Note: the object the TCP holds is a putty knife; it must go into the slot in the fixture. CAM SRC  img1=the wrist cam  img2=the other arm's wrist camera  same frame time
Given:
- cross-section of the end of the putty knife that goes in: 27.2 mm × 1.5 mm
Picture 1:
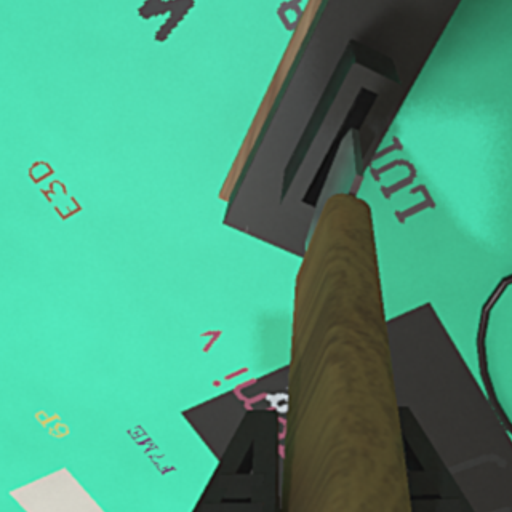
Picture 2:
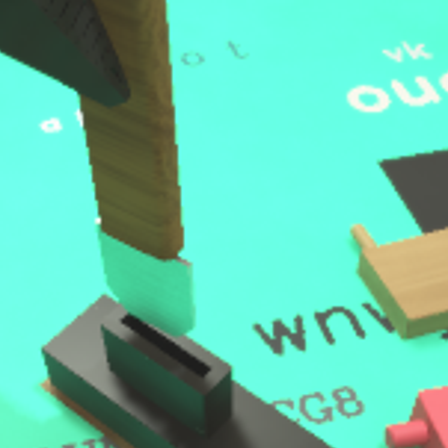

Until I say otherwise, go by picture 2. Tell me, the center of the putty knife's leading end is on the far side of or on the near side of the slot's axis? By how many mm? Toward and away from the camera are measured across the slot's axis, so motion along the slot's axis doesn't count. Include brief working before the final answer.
Picture 2: tip at (152, 324), slot at (164, 344)
Picture 1: tip at (330, 173), slot at (338, 150)
Let g be the gap along the axis, d the offset away from picture 2's camera, and s the offset to the right in picture 2
s ≈ -2.5 mm
In picture 2 it looks 5.5 mm out along the axis: 0.6 g + 0.8 d + 0.01 s = 5.5
In picture 1 it looks -1.9 mm across the axis (right is positive): -0.95 d - 0.31 s = -1.9
Solving: g = 5.5 mm, d = 2.8 mm
Answer: 2.8 mm to the far side
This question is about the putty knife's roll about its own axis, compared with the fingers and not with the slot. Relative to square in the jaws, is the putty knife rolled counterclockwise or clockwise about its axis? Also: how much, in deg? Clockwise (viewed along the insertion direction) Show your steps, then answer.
Across its tip, its midline runs from (128, 311) to (177, 337)
Square in the fingers, that would run from (124, 319) to (182, 329)
So it's rolled about 21° clockwise
Answer: 21° clockwise
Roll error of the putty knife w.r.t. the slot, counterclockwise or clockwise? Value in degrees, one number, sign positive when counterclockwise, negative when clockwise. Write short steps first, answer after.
Across its tip, its midline runs from (128, 311) to (177, 337)
Matched to the slot, that would run from (131, 309) to (175, 339)
So it's rolled about 6° counterclockwise
Answer: 6
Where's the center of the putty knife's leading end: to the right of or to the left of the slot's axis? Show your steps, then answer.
Tip at (152, 324), slot at (164, 344)
Gap along the axis ≈ 5.5 mm
Pushed straight in, it lands at (154, 337)
Its miss has a component of 9.4 px left
Scale that way ≈ 3.79 px/mm
Offset = 9.4 / 3.79 = 2.5 mm
Answer: left
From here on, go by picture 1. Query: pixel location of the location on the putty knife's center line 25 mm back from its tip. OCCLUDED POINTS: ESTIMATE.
(331, 225)
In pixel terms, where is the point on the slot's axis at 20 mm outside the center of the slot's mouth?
(340, 186)
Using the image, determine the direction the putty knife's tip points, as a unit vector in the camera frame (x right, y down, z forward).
[0.03, -0.49, 0.87]
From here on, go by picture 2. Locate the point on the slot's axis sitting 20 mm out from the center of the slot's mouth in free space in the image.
(159, 296)
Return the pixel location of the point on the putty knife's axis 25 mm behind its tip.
(145, 260)
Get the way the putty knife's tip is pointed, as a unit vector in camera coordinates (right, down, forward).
[0.09, 0.57, 0.82]
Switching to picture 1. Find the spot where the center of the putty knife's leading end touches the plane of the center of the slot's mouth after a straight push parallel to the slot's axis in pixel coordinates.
(330, 164)
